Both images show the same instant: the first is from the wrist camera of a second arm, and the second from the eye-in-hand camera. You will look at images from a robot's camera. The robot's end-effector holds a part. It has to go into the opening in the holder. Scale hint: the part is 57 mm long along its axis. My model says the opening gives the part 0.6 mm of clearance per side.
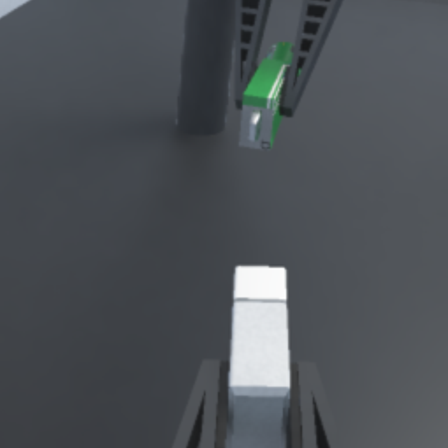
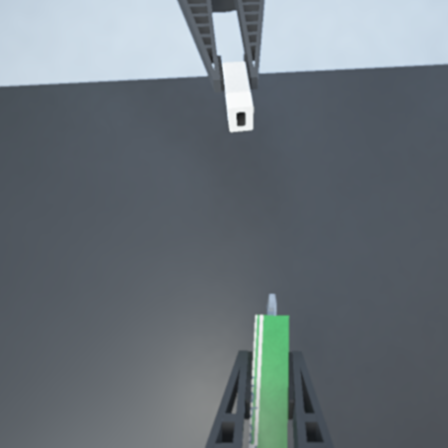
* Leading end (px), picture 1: [252, 131]
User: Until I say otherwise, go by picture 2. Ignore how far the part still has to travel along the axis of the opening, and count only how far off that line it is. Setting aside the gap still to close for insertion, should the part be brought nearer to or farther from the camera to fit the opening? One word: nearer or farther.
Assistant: nearer
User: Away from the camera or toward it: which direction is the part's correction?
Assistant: Toward the camera.
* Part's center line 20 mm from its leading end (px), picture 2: [269, 371]
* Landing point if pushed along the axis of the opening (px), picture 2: [245, 127]
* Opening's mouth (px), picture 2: [241, 119]
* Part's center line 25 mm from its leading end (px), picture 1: [268, 97]
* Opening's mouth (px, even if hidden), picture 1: [258, 298]
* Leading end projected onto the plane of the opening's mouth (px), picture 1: [247, 320]
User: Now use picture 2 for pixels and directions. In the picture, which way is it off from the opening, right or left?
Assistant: right
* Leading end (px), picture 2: [271, 294]
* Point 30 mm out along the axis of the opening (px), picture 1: [259, 193]
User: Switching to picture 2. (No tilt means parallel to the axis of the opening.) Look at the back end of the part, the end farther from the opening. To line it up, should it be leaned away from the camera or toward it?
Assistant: Toward it
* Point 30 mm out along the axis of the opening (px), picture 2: [251, 189]
